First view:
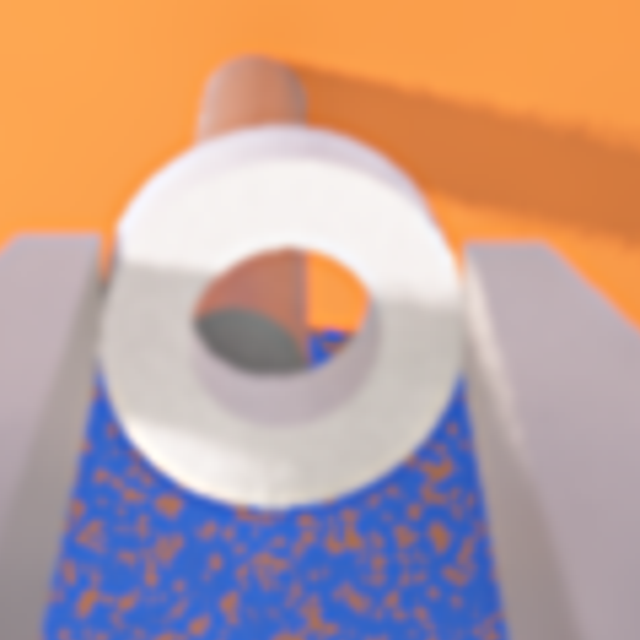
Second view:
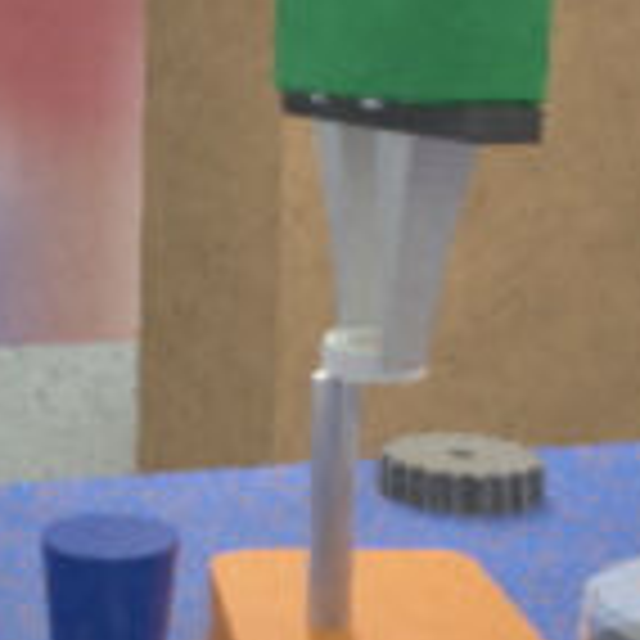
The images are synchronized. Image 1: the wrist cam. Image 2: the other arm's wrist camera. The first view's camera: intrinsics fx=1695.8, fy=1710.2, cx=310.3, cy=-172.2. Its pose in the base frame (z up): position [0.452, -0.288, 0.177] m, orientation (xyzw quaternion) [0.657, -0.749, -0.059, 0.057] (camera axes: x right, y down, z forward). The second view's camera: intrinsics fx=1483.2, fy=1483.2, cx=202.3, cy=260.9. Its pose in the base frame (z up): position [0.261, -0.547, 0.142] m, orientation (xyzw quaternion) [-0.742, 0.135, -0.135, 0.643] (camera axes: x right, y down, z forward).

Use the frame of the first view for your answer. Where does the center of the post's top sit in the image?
[232, 380]
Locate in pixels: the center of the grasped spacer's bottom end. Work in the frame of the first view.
[277, 291]
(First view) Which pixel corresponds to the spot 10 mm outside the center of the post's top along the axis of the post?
[226, 465]
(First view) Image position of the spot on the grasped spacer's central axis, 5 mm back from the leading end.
[283, 330]
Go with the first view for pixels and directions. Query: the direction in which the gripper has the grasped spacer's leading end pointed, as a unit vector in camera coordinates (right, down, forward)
[-0.10, -0.18, 0.98]
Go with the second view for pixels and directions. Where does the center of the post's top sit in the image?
[337, 376]
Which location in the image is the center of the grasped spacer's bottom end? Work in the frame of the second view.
[373, 368]
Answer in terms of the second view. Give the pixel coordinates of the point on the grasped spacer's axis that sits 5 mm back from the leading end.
[374, 345]
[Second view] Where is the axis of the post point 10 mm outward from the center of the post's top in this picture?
[339, 328]
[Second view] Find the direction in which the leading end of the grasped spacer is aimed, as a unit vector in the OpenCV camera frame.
[-0.03, 0.97, 0.23]
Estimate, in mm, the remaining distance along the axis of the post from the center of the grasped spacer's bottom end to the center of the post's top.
1.9 mm
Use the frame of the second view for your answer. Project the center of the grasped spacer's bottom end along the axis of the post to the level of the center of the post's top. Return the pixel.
[372, 378]
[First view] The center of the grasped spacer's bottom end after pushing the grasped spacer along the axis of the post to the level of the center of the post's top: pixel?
[277, 278]
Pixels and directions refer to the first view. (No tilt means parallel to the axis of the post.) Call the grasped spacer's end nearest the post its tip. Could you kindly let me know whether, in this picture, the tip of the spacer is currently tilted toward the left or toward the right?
The tip is tilted toward the left.
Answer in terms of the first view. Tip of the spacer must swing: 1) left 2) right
2
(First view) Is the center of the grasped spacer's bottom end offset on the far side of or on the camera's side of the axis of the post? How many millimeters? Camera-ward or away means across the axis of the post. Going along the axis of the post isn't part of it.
Camera's side, 6.9 mm
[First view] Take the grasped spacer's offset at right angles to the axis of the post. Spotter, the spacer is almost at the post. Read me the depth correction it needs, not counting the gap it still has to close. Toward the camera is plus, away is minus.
-6.9 mm
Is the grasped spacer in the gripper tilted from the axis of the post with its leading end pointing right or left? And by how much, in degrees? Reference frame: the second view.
Left, 0.8°
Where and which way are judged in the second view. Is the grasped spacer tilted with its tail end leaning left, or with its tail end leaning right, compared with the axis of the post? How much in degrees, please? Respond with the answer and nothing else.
Right, 0.8°
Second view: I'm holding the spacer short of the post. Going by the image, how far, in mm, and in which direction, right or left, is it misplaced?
7.3 mm, right
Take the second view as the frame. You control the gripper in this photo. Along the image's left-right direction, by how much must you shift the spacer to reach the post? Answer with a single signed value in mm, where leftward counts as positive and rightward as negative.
+7.3 mm
